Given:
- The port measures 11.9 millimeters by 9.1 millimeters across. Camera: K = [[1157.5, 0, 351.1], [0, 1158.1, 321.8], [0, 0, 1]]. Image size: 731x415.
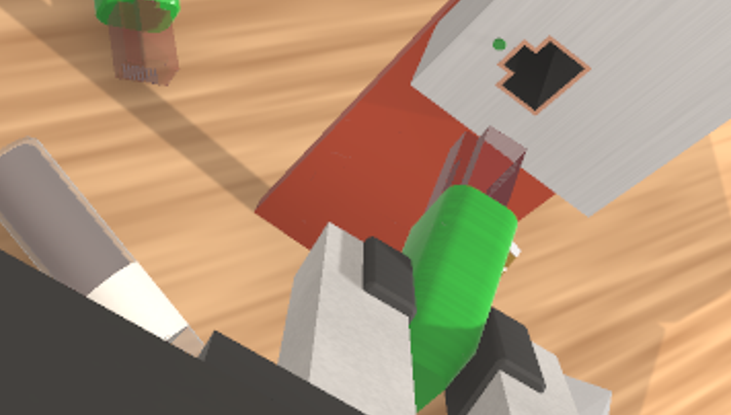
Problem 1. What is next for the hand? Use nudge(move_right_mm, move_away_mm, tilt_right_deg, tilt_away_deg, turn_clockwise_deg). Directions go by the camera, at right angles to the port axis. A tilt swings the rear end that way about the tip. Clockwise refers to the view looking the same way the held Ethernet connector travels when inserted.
nudge(3.6, -7.9, 0, 0, 6)
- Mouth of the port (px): [542, 76]
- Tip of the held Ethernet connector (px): [488, 157]
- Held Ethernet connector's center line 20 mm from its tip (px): [454, 251]
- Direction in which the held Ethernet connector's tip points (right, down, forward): [0.31, -0.74, 0.59]
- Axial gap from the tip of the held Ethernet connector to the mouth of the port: 12 mm
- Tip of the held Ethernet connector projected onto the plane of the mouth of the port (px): [507, 106]
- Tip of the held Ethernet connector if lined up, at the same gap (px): [524, 128]
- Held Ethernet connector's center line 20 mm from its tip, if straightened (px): [455, 251]
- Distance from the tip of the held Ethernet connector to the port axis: 9 mm
